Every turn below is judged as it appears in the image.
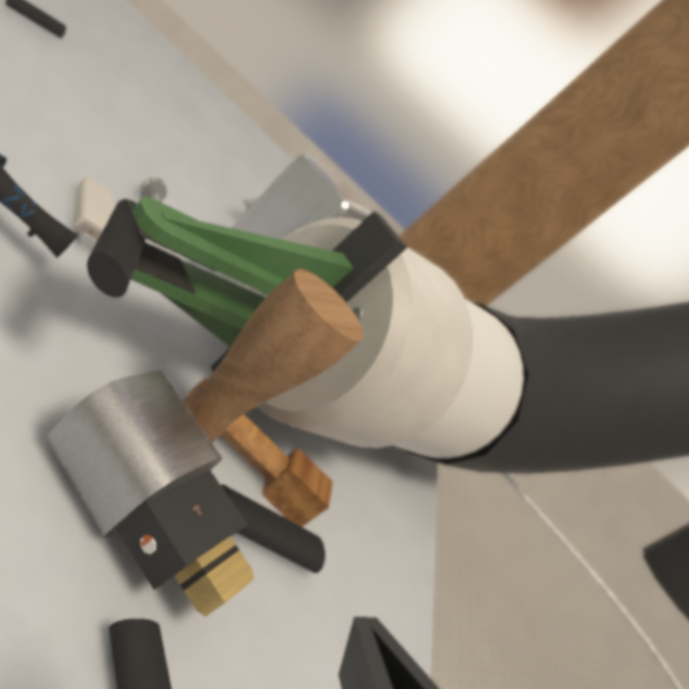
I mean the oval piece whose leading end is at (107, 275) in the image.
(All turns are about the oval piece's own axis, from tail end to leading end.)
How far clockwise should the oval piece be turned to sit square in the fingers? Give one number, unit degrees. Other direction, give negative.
-19
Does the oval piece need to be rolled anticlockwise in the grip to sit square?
Yes
